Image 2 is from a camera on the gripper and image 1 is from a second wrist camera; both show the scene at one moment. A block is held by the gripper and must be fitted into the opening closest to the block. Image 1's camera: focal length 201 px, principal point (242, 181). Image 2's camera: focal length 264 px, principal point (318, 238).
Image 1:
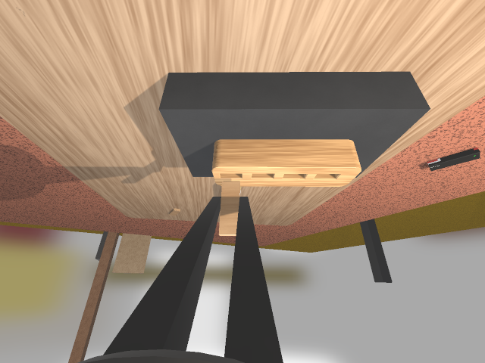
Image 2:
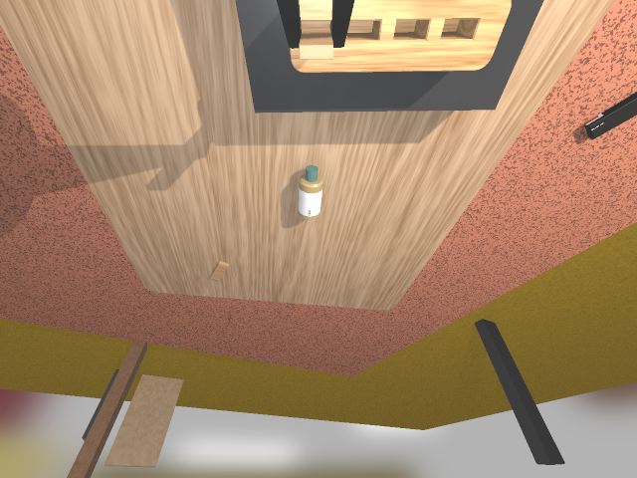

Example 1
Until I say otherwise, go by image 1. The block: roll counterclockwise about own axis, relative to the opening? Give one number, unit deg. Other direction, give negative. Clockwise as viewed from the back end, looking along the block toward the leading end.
0

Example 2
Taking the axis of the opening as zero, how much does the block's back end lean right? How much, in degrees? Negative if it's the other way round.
0

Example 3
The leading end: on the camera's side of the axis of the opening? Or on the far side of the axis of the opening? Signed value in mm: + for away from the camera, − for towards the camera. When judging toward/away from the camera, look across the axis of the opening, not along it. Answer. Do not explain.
0.5
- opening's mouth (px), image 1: (230, 176)
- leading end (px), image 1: (231, 182)
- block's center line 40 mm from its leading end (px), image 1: (229, 231)
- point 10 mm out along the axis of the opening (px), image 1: (230, 187)
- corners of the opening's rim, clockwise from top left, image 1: (219, 173), (241, 173), (241, 178), (220, 178)
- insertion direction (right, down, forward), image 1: [0.01, -0.90, 0.44]
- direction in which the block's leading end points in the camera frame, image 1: [0.01, -0.90, 0.45]
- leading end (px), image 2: (316, 34)
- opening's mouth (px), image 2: (315, 31)
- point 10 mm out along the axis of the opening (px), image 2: (315, 34)
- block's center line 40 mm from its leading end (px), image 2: (316, 50)
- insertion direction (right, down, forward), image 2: [0.00, -0.72, 0.70]
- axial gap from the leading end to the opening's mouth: 5.4 mm
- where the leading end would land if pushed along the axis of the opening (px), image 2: (316, 32)
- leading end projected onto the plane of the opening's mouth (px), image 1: (231, 176)
